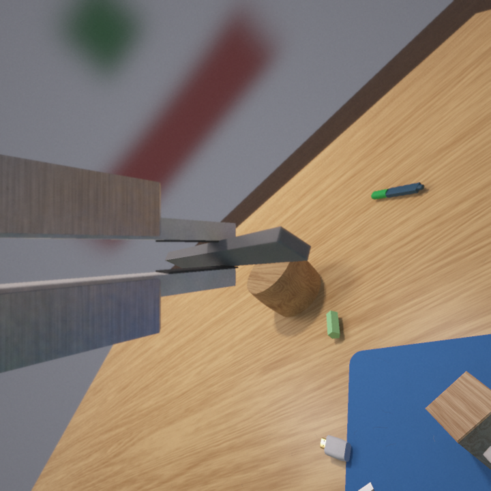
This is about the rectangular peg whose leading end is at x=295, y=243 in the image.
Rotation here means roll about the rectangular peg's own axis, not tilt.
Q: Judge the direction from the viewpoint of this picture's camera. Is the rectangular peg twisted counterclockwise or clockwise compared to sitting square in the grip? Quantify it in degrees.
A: Clockwise, 26°
